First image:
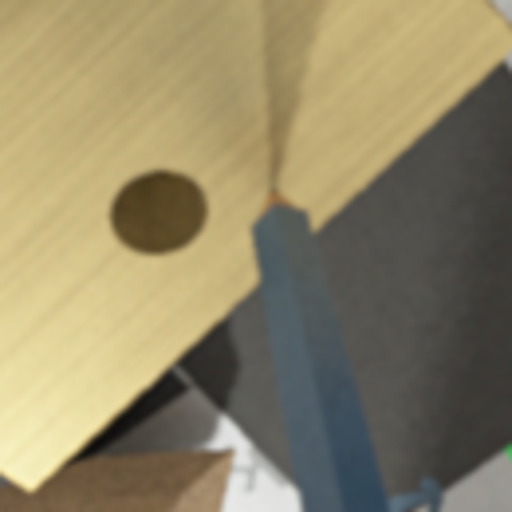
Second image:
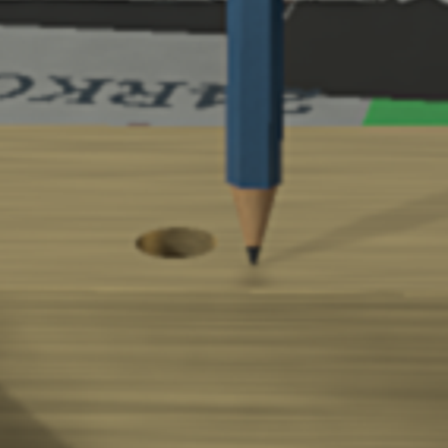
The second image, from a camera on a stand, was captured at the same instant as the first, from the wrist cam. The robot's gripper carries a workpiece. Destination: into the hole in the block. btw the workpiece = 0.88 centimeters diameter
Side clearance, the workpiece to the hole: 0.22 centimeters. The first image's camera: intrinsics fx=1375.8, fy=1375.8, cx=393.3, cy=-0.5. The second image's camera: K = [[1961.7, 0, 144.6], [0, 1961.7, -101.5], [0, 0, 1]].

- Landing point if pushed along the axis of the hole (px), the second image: (253, 265)
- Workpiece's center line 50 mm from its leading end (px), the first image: (319, 393)
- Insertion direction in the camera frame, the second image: [0.02, 0.98, 0.21]
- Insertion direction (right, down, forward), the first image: [-0.24, -0.37, 0.90]
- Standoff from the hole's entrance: 0 mm
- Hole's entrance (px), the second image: (176, 242)
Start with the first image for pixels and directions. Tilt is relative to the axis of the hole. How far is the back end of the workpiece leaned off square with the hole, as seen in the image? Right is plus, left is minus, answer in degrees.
-3°
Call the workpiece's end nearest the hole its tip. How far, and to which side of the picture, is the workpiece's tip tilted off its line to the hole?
3° to the right
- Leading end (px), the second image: (253, 264)
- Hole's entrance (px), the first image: (159, 213)
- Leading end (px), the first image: (273, 191)
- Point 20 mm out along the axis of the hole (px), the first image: (174, 297)
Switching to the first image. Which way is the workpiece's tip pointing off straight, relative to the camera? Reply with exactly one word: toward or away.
away
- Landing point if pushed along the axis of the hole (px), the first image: (272, 190)
